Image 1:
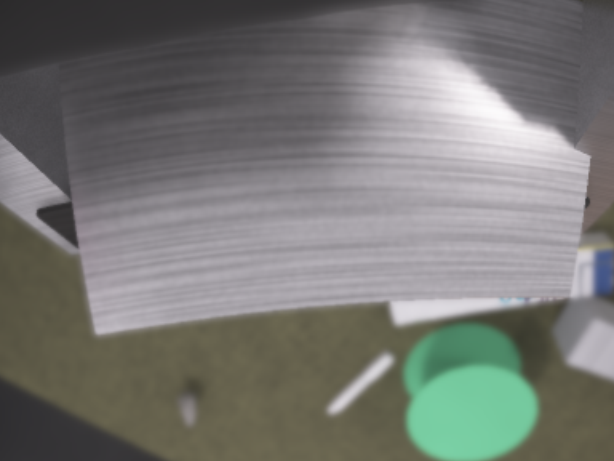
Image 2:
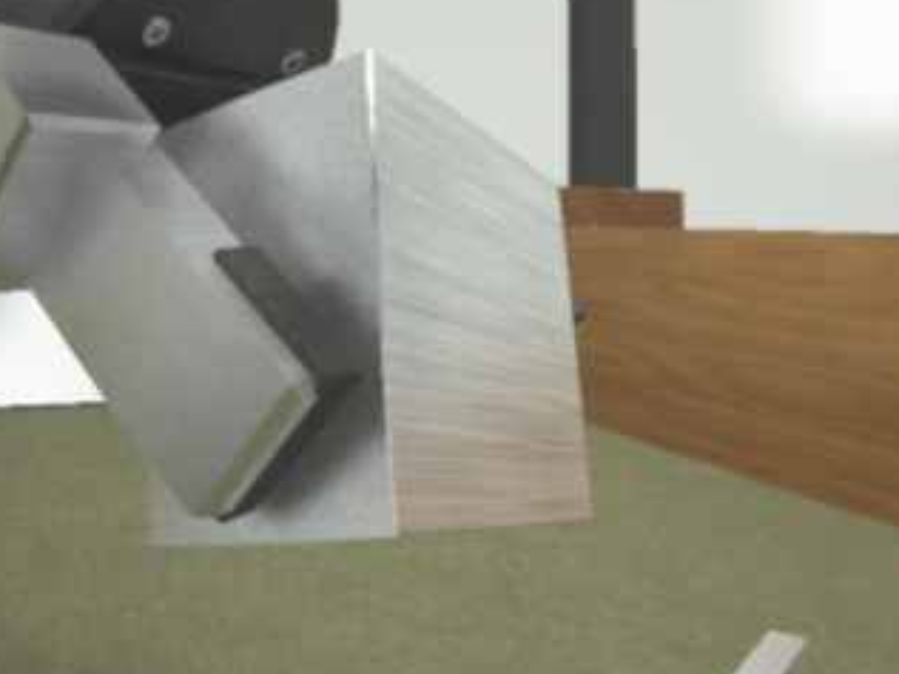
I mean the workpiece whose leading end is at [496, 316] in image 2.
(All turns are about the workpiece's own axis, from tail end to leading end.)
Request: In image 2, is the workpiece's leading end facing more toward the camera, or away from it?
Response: toward
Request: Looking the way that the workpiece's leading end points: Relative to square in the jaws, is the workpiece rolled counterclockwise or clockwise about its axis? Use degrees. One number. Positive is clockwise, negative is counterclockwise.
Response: -15
